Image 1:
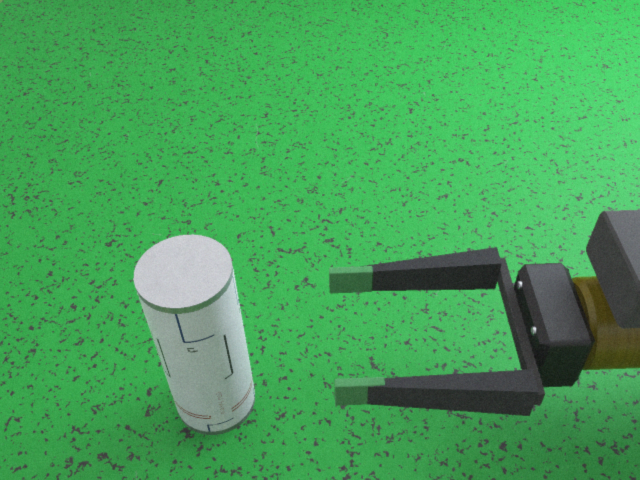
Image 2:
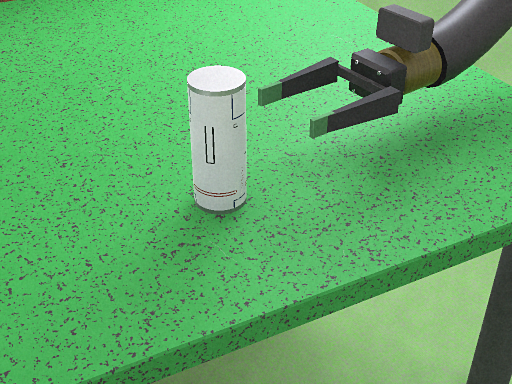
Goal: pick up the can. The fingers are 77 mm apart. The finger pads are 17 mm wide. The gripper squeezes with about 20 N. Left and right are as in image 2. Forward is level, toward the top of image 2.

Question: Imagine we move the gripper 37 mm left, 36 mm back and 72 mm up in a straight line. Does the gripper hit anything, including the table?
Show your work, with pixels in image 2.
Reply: Path of the gripper's tip: (284, 112) to (247, 61)
Height above the table: 73 mm to 145 mm
Nothing is in the way.
Answer: No
